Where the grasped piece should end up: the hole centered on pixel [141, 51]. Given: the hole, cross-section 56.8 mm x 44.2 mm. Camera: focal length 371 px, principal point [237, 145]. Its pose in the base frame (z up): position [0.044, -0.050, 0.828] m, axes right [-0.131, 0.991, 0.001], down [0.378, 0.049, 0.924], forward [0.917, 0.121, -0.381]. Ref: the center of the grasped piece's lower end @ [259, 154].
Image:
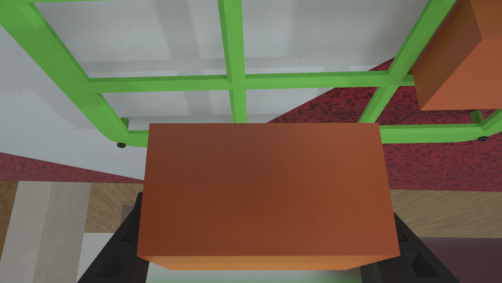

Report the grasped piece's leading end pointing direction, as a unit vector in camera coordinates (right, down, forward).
[0.00, -0.92, 0.38]

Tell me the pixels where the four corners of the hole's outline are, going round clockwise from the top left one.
[26, 8], [216, 1], [227, 83], [88, 86]

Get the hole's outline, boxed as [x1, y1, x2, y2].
[26, 1, 227, 86]

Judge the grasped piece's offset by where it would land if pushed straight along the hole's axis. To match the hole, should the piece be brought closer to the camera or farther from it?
Farther

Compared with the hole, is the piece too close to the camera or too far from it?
Too close

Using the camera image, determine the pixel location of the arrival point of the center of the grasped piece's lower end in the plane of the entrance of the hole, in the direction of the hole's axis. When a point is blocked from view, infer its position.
[256, 36]

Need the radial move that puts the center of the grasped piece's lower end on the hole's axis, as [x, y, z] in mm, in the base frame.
[13.2, -38.3, 0.0]

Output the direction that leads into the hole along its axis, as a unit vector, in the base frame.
[0.00, 0.00, -1.00]

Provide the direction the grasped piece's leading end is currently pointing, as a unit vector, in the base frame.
[0.00, 0.00, -1.00]

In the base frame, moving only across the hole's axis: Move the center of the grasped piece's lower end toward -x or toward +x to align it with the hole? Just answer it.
+x

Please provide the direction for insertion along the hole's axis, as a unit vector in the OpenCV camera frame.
[0.00, -0.92, 0.38]

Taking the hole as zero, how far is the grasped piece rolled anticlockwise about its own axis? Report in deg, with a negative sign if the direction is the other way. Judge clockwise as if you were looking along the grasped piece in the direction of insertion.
-3

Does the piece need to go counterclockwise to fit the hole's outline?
Yes

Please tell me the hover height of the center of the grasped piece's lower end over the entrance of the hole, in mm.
41.6 mm

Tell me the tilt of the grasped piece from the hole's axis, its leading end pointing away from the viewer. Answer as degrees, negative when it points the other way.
0
